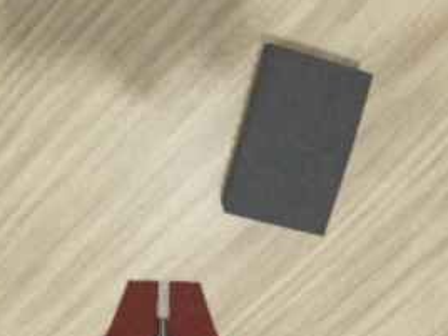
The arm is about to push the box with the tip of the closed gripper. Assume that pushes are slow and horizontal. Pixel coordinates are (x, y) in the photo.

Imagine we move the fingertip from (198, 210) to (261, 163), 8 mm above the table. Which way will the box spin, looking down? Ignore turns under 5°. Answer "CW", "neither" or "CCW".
CCW
